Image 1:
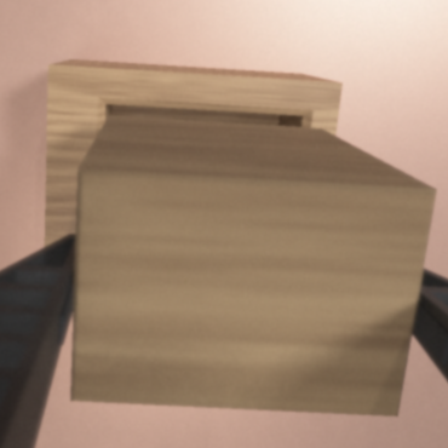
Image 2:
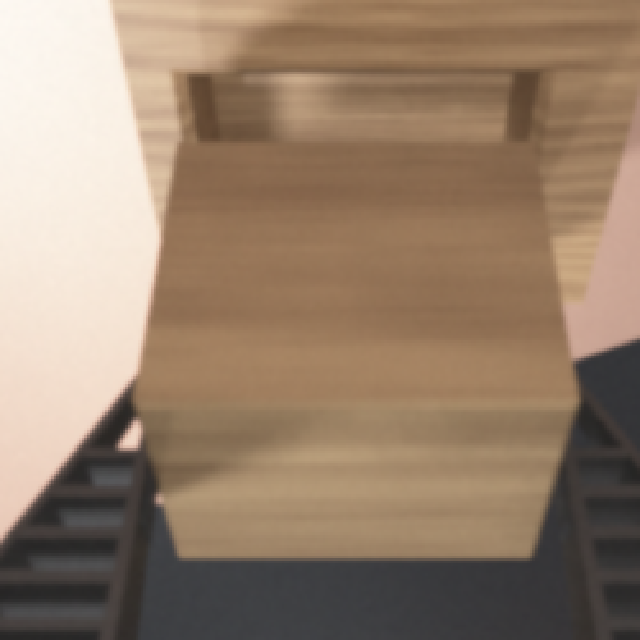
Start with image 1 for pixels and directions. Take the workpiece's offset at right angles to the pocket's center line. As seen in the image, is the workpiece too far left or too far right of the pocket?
Too far right
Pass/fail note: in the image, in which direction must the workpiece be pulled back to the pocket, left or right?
Left
